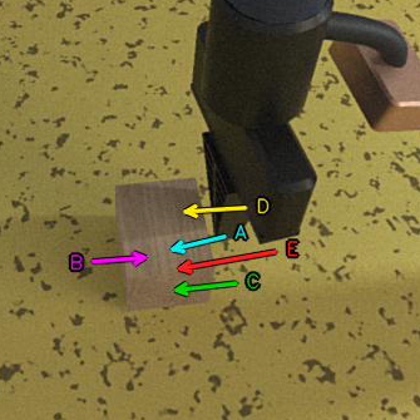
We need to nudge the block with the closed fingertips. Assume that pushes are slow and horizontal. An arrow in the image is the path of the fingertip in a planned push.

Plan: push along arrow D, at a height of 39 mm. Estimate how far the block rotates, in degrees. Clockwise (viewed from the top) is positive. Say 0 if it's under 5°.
-14
